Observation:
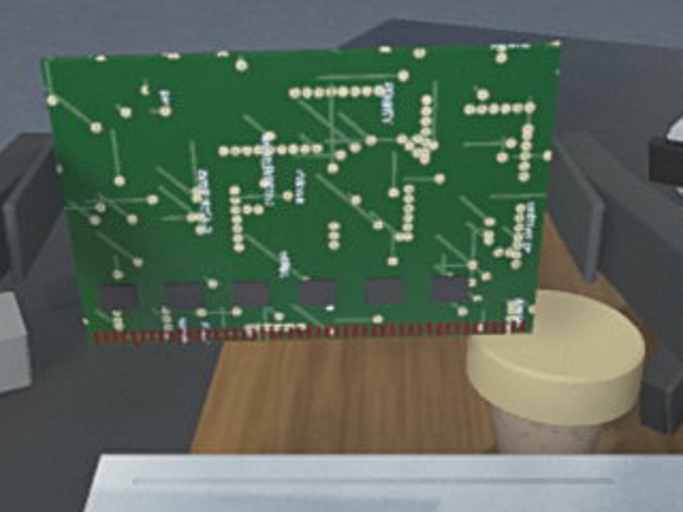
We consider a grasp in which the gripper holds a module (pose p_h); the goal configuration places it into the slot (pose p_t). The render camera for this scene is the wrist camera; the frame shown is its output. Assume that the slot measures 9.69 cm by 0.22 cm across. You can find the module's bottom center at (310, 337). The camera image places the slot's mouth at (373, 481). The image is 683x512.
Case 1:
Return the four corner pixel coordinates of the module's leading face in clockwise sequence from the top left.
(101, 340), (519, 330), (521, 334), (100, 345)
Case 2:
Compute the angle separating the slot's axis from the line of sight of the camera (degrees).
50°
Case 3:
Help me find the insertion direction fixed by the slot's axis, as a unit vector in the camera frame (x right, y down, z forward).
[0.00, 0.94, 0.33]
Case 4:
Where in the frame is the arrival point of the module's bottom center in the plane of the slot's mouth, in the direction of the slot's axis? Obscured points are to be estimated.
(309, 411)
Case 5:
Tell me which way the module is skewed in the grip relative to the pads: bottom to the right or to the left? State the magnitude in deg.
Right, 2°
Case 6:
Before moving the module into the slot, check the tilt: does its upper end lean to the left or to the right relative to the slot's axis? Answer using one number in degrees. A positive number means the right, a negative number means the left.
-1
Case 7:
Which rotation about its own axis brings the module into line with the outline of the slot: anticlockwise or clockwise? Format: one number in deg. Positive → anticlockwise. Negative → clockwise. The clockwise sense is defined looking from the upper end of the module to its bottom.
0
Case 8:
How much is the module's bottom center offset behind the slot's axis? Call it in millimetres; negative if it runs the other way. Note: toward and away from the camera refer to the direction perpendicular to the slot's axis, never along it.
22.5
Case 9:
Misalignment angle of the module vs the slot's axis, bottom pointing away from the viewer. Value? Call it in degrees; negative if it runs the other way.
8
